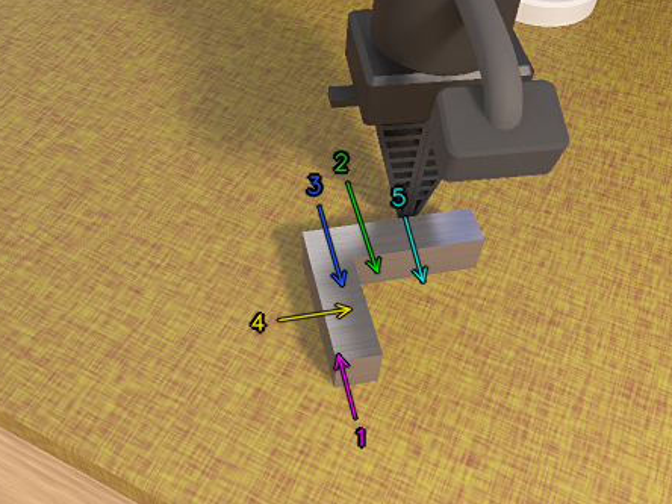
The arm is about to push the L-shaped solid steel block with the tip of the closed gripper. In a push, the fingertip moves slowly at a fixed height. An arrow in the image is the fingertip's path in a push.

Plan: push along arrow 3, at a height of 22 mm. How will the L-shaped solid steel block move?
It slides, and turns counterclockwise by about 30° (seen from above).
